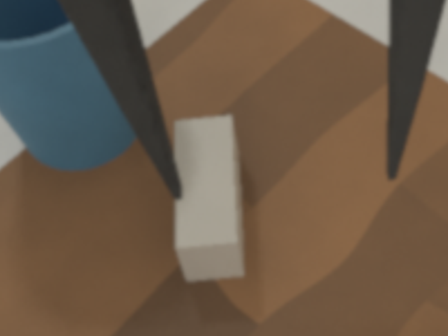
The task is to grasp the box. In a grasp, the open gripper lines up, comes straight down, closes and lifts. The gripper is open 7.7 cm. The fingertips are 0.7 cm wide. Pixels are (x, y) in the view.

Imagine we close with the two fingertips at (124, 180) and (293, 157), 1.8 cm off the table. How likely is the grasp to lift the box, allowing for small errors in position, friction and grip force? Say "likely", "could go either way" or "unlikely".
likely
